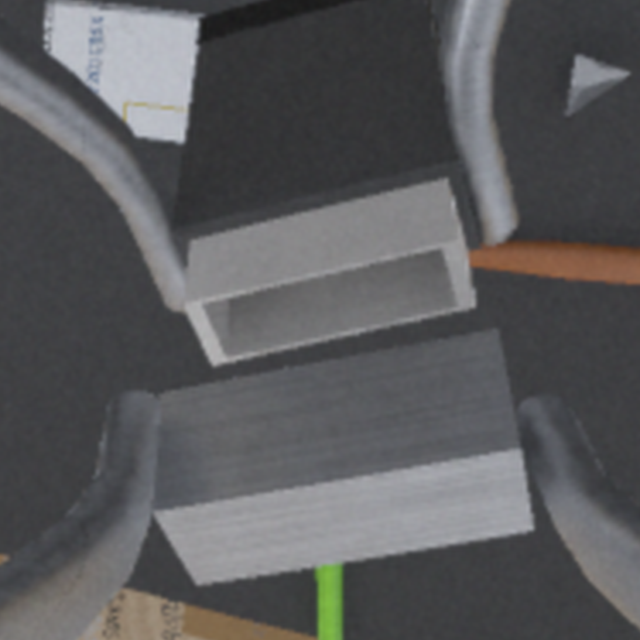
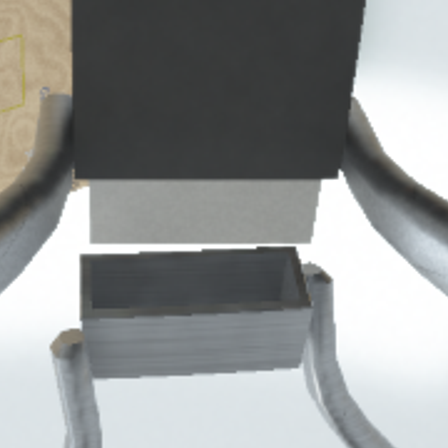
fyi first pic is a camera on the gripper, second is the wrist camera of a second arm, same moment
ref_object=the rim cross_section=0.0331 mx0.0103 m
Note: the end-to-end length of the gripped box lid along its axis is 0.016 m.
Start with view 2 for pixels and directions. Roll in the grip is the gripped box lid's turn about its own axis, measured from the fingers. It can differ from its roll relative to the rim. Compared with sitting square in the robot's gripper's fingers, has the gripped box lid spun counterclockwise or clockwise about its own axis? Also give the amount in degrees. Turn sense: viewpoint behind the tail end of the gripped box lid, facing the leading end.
17.1 deg counterclockwise

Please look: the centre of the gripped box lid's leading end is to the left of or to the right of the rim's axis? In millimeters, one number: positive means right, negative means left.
-0.2

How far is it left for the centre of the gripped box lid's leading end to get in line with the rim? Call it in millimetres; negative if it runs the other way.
-0.2

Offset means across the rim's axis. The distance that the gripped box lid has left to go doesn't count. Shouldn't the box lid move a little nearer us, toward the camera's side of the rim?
Yes

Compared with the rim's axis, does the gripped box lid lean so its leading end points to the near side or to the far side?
near side

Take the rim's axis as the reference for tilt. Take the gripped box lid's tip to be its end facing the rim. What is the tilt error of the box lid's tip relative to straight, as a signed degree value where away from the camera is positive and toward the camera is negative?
-6.0°
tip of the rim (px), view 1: (330, 304)
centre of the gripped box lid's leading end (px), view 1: (340, 401)
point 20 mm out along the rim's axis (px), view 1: (333, 426)
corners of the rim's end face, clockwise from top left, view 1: (183, 303), (458, 239), (476, 307), (212, 365)
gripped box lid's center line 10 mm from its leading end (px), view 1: (345, 474)
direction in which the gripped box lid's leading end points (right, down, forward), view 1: [0.01, -0.78, 0.63]
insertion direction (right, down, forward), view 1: [0.06, -0.72, 0.70]
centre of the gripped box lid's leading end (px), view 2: (193, 280)
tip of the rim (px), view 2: (199, 223)
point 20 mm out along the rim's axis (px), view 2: (192, 319)
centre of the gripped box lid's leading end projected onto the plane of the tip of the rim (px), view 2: (198, 213)
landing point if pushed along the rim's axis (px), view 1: (337, 321)
